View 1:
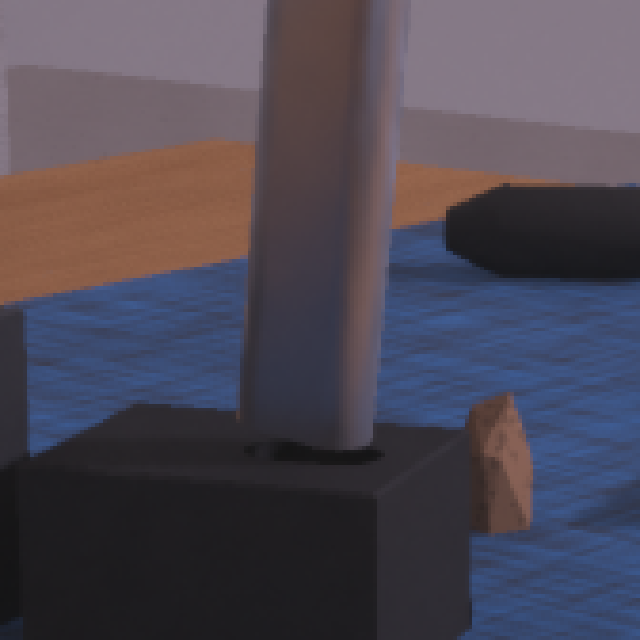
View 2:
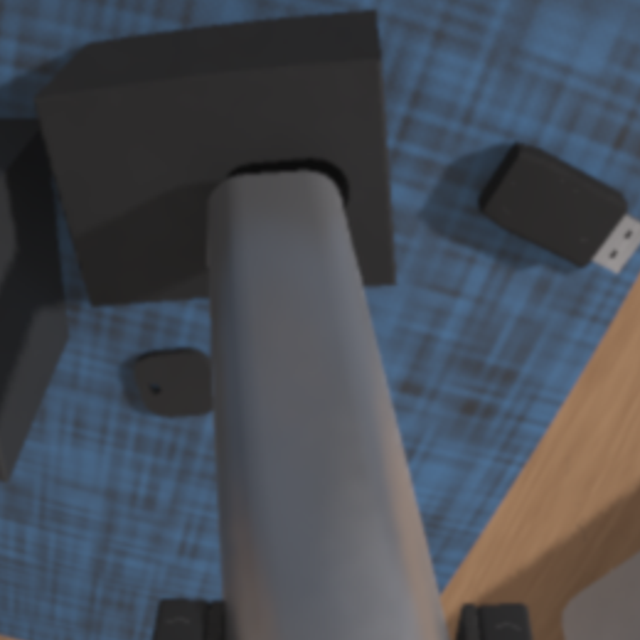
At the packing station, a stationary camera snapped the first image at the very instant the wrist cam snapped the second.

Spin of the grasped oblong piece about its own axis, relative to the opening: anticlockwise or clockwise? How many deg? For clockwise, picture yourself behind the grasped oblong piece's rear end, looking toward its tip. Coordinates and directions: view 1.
clockwise, 6°
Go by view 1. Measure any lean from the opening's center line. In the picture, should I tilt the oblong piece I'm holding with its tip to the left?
No
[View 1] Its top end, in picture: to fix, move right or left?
left
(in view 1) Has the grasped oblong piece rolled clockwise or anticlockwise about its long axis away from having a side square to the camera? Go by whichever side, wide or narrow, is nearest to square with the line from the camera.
clockwise
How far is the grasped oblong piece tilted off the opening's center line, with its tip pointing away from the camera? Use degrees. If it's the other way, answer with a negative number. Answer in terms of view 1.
9
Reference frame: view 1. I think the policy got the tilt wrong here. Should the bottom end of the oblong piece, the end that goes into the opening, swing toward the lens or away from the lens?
toward
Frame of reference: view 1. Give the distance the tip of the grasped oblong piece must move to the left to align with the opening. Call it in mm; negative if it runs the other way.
-1.5
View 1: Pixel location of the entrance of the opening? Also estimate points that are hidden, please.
(313, 452)
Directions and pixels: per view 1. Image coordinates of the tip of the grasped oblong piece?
(304, 426)
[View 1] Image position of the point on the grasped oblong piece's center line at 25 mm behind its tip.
(315, 286)
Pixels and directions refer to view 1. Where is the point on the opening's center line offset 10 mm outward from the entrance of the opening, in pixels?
(312, 394)
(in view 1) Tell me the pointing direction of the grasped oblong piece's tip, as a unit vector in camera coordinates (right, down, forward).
[-0.12, 0.92, 0.38]
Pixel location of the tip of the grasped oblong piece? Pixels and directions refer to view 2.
(274, 205)
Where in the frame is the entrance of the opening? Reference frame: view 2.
(284, 193)
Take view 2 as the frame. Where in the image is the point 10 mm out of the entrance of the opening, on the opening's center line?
(280, 219)
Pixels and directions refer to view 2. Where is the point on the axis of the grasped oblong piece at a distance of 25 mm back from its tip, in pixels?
(285, 291)
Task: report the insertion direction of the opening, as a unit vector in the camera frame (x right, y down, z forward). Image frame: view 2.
[0.01, -0.60, 0.80]
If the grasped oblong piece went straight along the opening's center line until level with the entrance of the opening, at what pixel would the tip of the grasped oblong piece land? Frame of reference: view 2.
(275, 194)
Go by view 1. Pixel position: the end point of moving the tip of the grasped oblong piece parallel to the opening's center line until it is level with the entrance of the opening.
(304, 451)
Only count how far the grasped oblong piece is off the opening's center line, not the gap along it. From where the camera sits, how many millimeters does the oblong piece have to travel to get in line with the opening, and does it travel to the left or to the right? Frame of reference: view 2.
1.5 mm, to the right
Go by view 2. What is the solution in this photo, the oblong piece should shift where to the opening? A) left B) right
B
